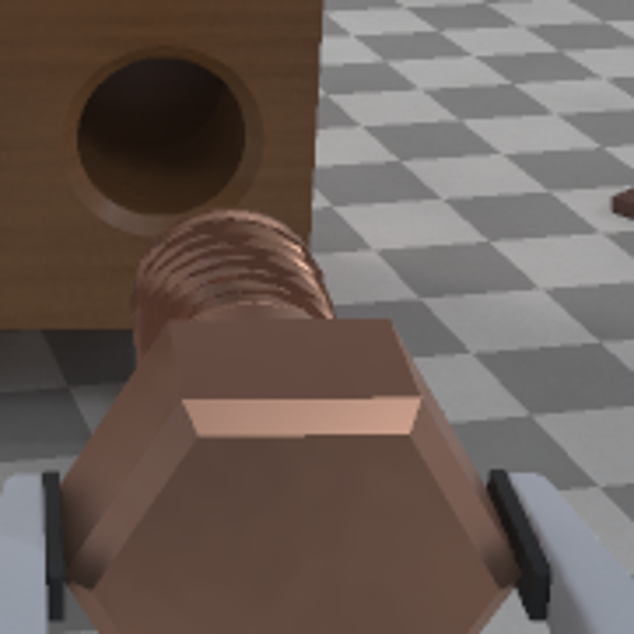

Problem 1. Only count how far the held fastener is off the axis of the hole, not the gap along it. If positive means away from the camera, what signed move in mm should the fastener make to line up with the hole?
-2.3 mm

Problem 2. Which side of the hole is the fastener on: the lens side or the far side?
the far side

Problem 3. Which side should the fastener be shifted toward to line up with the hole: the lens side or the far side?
the lens side

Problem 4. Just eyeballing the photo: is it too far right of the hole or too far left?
It's too far right.
